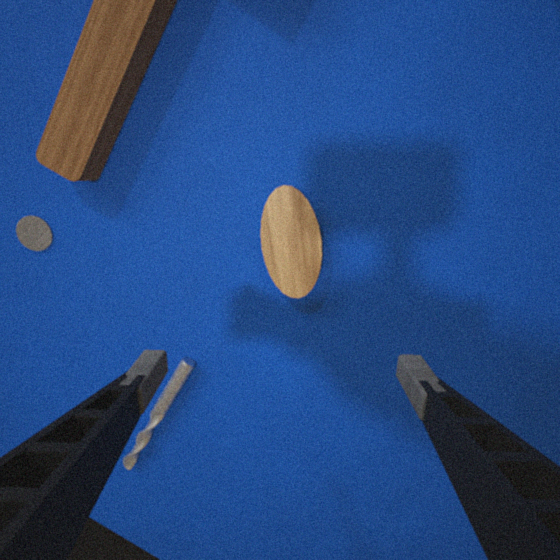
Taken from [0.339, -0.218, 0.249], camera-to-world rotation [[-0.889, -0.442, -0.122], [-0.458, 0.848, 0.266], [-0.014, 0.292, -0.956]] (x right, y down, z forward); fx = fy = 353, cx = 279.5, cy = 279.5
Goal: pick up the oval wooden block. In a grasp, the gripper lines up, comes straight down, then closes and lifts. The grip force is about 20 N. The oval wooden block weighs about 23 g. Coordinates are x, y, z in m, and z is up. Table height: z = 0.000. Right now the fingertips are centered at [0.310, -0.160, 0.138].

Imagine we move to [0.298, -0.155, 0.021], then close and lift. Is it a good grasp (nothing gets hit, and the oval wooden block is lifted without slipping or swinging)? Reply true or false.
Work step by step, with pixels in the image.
Open fingertips: [237, 285] and [356, 287]
Their height above the table: 0.021 m
Way in: clear.
Between the pads: nothing. They close 0.006 m short of it.
Answer: false

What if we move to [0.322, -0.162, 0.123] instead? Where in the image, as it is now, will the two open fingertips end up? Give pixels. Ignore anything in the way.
[154, 324] and [362, 328]

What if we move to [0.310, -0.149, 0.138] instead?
[156, 384] and [380, 389]

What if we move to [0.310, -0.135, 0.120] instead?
[160, 384] and [351, 388]

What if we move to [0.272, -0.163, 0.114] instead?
[271, 362] and [460, 366]
